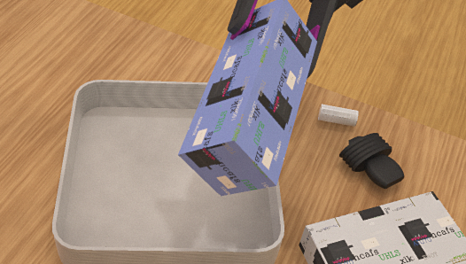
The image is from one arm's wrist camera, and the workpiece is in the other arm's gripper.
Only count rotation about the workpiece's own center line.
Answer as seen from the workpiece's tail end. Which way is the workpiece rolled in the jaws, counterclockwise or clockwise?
Counterclockwise

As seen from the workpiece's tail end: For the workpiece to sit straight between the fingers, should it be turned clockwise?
Yes

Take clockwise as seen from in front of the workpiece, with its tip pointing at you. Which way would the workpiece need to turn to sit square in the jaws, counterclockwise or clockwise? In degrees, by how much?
17.5° counterclockwise

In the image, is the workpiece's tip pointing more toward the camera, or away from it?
Toward

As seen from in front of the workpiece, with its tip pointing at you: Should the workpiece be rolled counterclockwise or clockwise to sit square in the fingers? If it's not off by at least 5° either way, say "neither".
Counterclockwise
